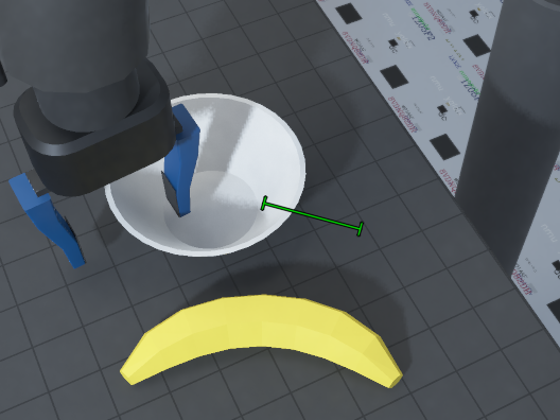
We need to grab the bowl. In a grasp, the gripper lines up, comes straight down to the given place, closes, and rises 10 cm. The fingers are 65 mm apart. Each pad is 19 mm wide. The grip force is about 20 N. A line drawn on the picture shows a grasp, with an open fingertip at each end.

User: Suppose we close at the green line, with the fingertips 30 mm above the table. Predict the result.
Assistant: It swings in the fingers, since they grip too far from its center of mass.
